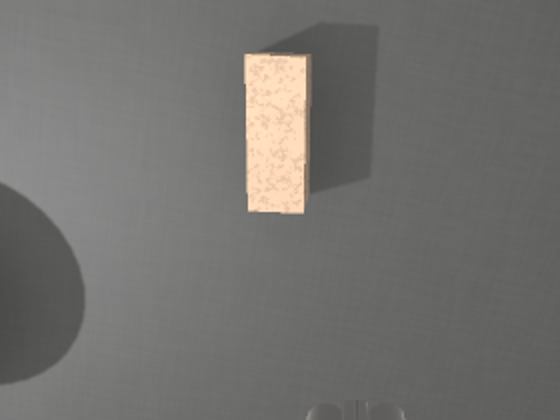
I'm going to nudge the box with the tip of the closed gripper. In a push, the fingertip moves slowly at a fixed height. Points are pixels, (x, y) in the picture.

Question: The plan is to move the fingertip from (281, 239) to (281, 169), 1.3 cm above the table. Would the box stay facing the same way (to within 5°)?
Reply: Yes.
